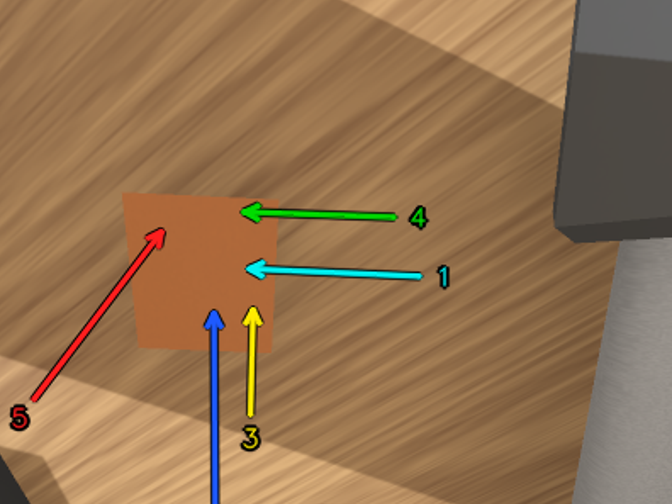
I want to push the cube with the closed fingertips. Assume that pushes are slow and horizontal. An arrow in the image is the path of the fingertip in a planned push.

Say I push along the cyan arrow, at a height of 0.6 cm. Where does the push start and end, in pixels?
From (419, 276) to (249, 268)

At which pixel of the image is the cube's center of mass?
(211, 271)

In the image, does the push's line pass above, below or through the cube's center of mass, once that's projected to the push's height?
Through it

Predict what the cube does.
It slides along with almost no turn.
